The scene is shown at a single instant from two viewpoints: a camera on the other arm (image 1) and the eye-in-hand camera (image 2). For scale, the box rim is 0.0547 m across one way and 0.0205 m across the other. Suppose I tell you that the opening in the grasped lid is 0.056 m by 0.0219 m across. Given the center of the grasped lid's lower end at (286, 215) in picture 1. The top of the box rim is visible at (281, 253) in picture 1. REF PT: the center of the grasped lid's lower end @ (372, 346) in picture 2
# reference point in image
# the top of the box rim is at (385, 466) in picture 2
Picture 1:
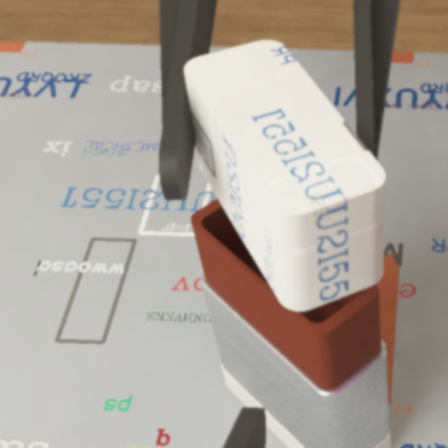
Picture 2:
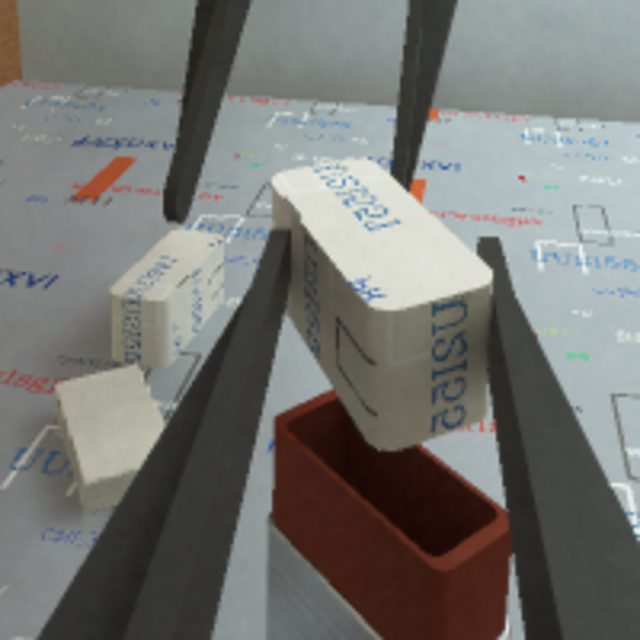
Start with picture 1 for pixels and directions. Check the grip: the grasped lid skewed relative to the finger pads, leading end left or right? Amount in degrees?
Left, 2 deg

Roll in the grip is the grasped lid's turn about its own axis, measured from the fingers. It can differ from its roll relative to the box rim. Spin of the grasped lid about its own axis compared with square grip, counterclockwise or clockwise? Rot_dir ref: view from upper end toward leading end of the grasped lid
Counterclockwise

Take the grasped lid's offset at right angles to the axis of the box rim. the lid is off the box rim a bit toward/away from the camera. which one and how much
toward, 8.1 mm

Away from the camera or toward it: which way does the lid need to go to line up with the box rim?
away

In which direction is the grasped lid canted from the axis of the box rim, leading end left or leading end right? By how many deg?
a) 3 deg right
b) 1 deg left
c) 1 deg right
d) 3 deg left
d

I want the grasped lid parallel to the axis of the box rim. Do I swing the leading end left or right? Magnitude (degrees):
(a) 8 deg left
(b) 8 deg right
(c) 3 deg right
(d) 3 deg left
c

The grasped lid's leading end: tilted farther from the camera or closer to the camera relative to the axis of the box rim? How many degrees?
Closer, 3 deg

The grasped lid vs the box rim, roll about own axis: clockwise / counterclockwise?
Clockwise

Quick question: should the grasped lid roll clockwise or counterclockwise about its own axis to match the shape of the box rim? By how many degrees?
Counterclockwise, 16 deg
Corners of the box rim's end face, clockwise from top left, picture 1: (185, 217), (247, 179), (384, 290), (321, 338)
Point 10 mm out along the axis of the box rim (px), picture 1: (277, 226)
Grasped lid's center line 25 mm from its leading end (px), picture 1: (280, 131)
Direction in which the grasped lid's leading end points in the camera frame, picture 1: [-0.04, 0.72, 0.69]
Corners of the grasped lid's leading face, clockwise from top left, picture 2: (270, 289), (368, 264), (498, 417), (377, 459)
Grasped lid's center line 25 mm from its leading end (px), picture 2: (371, 237)
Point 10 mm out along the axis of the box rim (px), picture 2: (387, 423)
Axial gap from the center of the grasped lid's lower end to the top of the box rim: 22.4 mm
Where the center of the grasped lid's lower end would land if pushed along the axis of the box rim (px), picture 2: (369, 440)
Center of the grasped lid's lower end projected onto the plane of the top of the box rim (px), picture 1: (295, 275)
